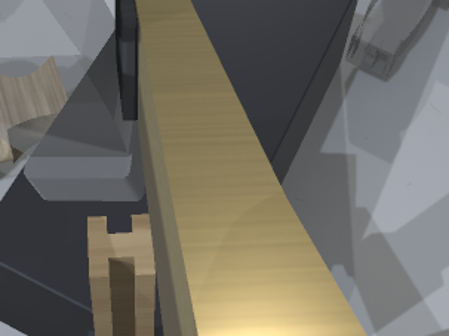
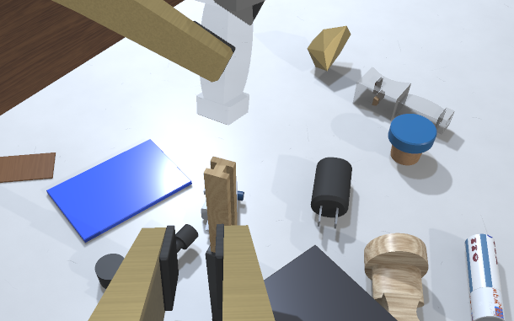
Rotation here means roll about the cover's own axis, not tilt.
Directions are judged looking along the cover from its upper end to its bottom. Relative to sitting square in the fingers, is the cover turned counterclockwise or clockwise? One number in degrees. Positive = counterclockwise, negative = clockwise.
-11.5

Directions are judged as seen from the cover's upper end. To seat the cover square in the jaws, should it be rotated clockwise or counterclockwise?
counterclockwise

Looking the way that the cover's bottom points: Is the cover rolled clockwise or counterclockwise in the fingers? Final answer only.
clockwise

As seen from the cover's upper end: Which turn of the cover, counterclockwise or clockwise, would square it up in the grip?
counterclockwise
